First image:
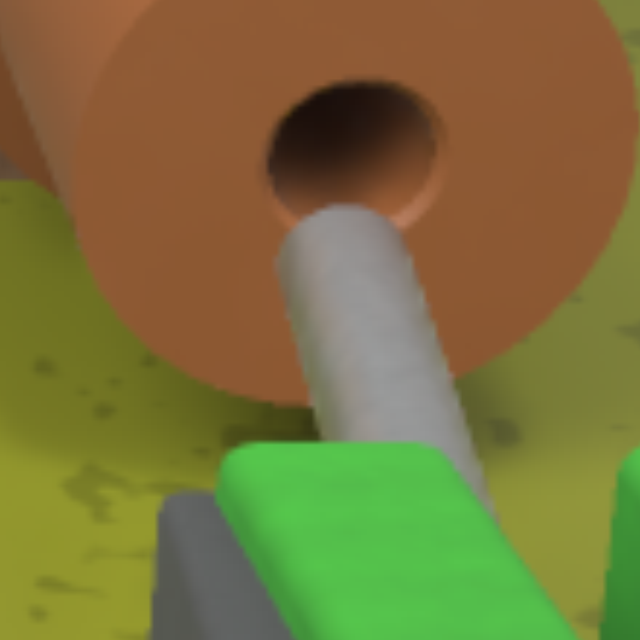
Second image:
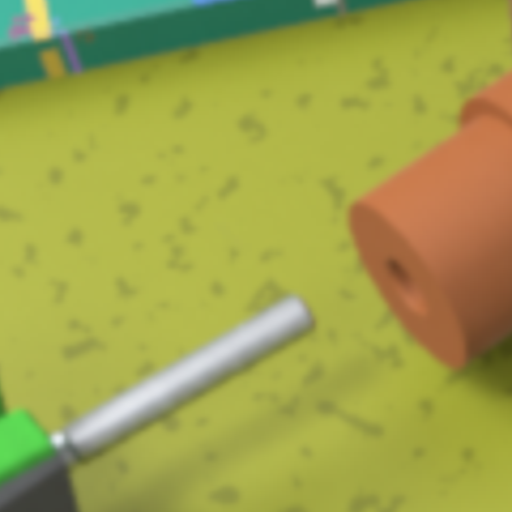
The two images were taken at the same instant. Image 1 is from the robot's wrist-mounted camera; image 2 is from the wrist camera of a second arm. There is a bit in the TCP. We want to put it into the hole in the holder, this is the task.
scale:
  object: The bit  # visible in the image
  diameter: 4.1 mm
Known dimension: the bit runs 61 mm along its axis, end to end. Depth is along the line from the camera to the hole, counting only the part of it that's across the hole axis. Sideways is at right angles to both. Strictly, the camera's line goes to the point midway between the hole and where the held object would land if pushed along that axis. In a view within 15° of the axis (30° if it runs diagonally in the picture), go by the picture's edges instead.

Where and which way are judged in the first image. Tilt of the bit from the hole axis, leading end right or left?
Right
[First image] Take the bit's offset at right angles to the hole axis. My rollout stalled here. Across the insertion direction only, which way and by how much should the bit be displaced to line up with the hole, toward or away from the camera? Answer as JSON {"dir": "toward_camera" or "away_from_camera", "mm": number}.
{"dir": "away_from_camera", "mm": 3.0}
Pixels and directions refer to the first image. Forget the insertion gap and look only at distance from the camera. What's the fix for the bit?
Move it away from the camera.
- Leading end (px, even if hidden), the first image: (340, 256)
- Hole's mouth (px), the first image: (354, 162)
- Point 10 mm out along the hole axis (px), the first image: (431, 303)
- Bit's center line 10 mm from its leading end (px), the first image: (389, 417)
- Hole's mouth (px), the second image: (406, 286)
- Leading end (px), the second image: (306, 311)
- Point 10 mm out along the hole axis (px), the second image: (328, 341)
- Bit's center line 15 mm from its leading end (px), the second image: (177, 386)
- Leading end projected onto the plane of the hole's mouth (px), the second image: (385, 257)
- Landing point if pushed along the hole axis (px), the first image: (269, 118)
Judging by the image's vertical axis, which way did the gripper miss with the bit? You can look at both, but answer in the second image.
Up
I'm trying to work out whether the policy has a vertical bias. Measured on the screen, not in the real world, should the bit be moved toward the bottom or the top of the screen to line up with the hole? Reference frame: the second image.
Bottom
